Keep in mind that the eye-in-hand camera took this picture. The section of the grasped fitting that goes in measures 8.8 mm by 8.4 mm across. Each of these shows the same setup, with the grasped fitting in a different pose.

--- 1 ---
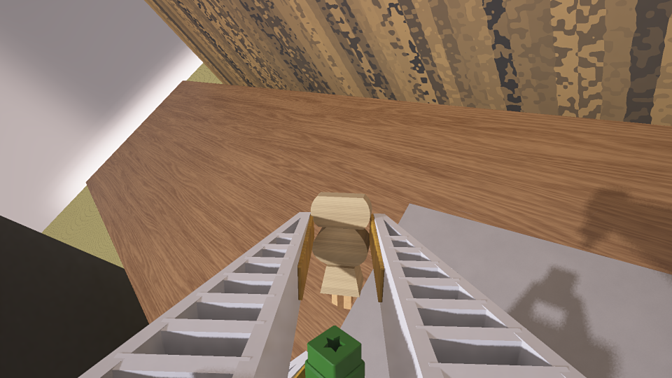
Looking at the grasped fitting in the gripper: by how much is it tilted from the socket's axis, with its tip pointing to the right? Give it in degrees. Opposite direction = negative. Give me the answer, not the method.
0
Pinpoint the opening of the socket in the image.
(334, 343)

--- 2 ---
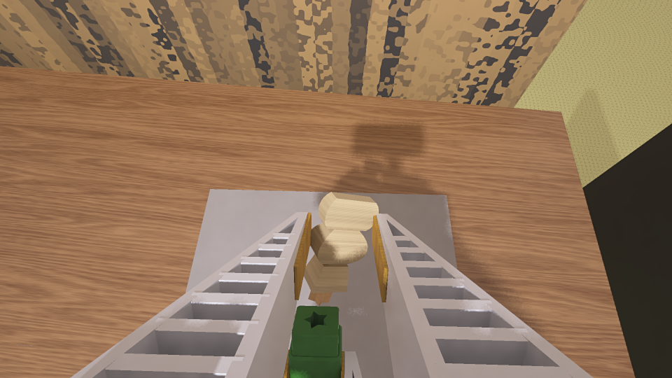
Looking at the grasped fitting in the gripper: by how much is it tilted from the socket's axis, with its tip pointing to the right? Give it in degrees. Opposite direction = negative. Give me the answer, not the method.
-17
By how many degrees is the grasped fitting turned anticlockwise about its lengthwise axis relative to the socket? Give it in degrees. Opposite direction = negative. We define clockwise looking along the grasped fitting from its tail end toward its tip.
26
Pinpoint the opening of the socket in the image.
(316, 319)

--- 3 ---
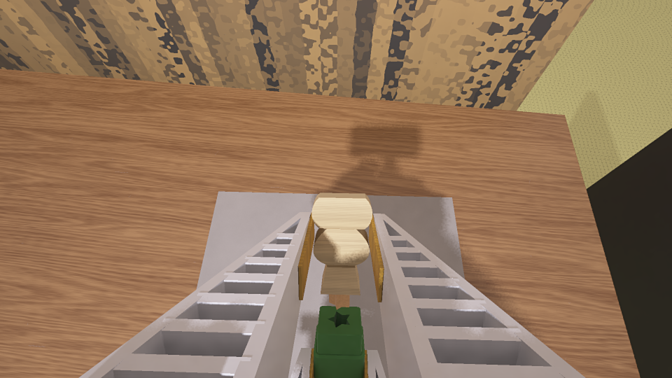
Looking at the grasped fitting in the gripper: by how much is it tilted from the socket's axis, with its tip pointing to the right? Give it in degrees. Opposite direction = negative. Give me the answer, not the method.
0
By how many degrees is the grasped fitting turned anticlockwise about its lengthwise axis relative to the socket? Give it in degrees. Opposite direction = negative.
0
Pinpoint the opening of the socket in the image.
(339, 319)

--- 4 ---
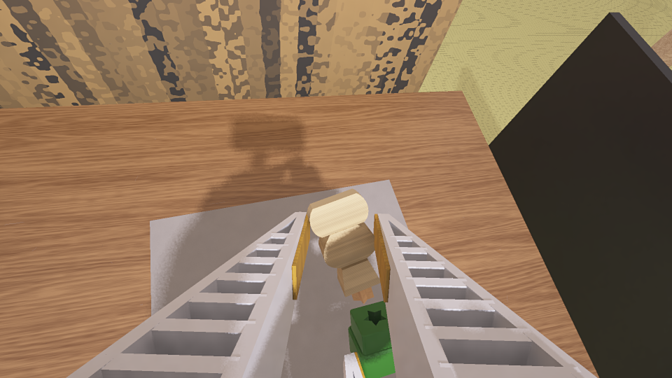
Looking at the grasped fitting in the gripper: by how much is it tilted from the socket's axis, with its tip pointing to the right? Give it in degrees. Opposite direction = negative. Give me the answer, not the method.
11
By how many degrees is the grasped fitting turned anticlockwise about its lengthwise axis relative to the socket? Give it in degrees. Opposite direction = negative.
-3
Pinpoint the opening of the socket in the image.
(374, 316)

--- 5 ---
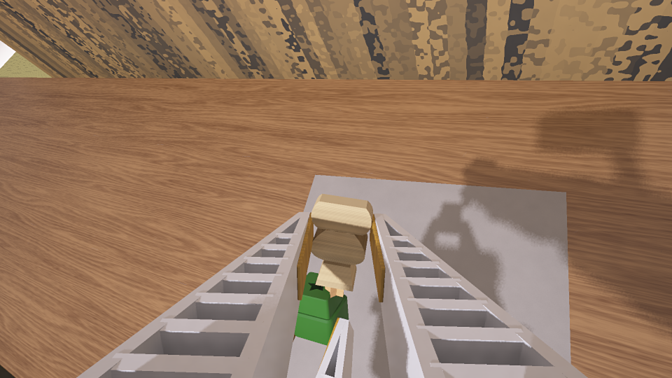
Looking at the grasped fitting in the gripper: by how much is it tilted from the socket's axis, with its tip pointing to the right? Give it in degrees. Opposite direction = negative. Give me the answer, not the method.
-7
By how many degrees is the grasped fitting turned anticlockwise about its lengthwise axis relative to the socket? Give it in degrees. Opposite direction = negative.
14
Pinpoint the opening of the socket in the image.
(317, 284)
